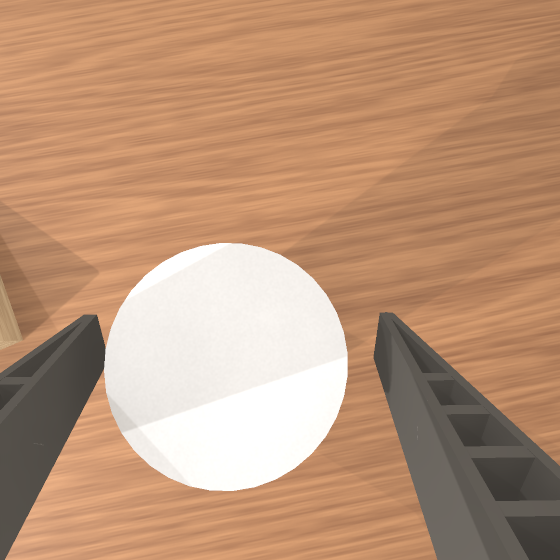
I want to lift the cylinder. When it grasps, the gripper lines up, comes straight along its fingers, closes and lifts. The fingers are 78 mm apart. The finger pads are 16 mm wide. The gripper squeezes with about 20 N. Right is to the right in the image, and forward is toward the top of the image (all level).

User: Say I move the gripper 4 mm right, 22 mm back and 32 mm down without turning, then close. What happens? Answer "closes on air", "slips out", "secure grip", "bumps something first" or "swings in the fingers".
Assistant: secure grip

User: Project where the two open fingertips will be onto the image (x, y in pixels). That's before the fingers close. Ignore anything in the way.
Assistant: (151, 396) and (367, 394)

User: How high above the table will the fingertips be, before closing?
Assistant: 56 mm

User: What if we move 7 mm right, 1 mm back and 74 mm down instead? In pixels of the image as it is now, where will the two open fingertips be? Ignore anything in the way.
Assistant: (187, 336) and (350, 335)

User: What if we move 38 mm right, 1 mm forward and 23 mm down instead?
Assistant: (243, 333) and (467, 332)

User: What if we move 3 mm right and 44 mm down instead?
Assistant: (160, 335) and (355, 333)

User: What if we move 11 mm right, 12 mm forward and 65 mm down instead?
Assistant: (192, 308) and (362, 307)

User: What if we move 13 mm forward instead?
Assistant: (105, 293) and (375, 291)

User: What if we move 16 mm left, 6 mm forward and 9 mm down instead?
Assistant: (64, 318) and (316, 316)

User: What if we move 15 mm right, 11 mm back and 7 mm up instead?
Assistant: (146, 379) and (442, 376)

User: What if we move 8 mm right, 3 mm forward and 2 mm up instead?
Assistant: (129, 326) and (406, 324)
